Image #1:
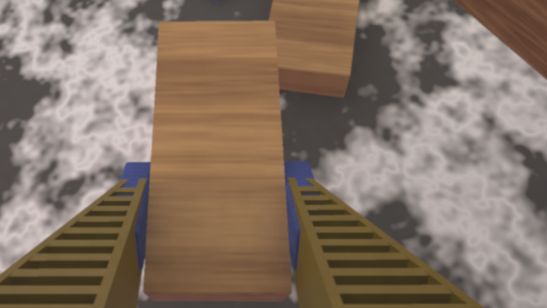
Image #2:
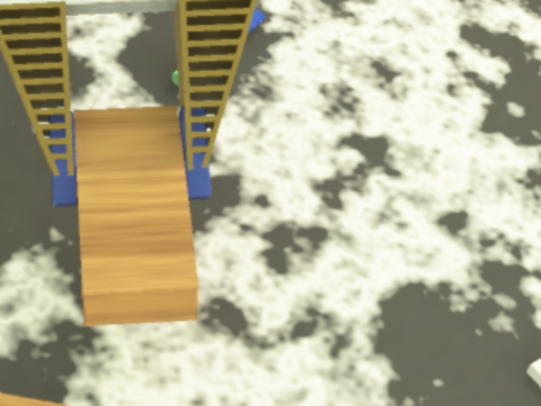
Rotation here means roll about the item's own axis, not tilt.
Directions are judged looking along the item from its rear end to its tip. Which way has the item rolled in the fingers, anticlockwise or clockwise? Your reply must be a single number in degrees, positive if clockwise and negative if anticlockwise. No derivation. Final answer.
0

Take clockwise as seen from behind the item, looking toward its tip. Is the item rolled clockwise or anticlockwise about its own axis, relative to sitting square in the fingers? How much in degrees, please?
0°
